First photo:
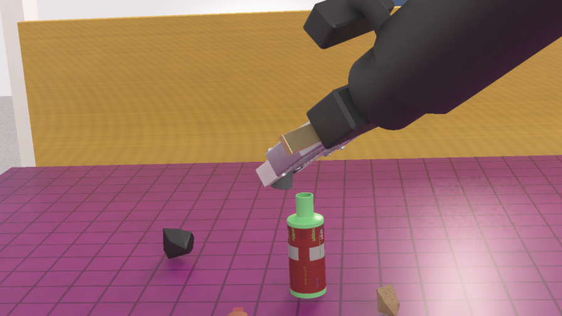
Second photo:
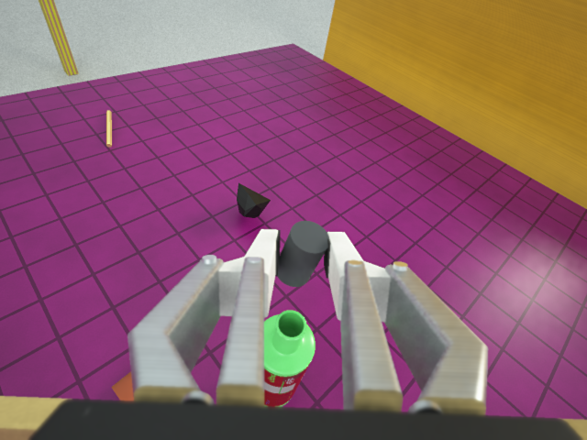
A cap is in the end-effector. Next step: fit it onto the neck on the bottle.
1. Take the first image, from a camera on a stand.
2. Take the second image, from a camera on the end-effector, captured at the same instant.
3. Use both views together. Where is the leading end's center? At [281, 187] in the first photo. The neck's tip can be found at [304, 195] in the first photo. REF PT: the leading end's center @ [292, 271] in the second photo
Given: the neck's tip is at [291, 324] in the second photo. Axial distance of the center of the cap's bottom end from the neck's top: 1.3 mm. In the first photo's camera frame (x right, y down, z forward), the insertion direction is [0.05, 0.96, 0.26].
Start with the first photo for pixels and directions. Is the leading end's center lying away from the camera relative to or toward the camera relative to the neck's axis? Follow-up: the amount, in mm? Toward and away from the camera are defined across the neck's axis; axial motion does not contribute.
away, 20.2 mm
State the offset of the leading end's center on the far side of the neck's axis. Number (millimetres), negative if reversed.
20.2
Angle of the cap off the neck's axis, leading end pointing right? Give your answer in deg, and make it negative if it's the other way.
-6
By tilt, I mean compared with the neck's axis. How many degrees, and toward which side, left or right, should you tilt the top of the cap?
6 degrees, left
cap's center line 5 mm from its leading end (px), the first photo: [281, 181]
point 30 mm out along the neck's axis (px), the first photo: [302, 158]
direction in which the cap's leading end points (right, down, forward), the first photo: [-0.05, 0.98, 0.18]
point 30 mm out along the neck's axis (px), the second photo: [302, 289]
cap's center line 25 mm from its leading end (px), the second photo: [308, 240]
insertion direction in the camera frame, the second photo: [-0.14, 0.67, 0.73]
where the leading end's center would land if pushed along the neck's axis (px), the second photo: [292, 272]
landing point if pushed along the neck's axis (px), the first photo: [281, 188]
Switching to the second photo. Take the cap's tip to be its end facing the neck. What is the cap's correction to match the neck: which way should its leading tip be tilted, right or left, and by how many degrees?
Right, 7 degrees
